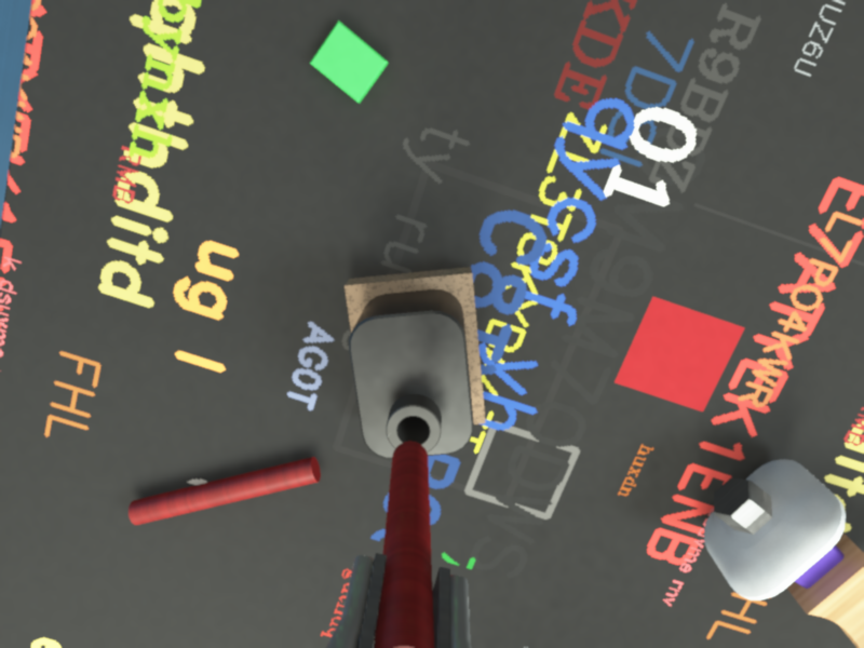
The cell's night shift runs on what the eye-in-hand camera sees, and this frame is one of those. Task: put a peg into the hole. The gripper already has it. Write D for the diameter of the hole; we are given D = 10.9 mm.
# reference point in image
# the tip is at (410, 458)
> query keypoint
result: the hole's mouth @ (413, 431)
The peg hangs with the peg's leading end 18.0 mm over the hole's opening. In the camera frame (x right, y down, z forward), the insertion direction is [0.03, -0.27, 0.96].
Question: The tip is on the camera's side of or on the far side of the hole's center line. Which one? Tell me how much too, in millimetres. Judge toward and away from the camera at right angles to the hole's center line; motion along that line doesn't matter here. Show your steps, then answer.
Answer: Tip at (410, 458), hole at (413, 431)
Gap along the axis ≈ 18.0 mm
Pushed straight in, it lands at (413, 431)
Its miss has a component of 0.2 px towards the camera
Scale that way ≈ 2.84 px/mm
Offset = 0.2 / 2.84 = 0.1 mm
=> camera's side, 0.1 mm
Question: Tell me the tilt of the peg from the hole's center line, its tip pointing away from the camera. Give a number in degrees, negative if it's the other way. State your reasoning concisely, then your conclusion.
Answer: If it were straight, the peg would be seen about 28° from end-on
It's seen about 25° from end-on
Its tail end leans 28 - 25 = 3° towards the camera, so its tip points away from the camera
=> 3
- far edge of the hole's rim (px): (411, 446)
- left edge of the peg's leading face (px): (392, 456)
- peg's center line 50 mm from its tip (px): (407, 558)
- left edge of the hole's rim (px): (396, 429)
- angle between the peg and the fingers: 4°
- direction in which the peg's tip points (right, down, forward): [-0.02, -0.22, 0.98]
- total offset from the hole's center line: 0.1 mm
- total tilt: 4°
